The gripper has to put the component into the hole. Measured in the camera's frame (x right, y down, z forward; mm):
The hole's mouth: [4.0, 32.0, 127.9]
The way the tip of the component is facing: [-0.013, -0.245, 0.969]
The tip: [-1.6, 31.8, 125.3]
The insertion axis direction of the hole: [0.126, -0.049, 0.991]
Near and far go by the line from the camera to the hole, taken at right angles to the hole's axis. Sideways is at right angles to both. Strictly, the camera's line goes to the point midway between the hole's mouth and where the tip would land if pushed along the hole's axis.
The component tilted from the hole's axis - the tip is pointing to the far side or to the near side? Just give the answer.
Near side

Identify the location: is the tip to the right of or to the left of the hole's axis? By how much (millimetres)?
Left, 5.0 mm

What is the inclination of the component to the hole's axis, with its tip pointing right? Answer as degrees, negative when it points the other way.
-11
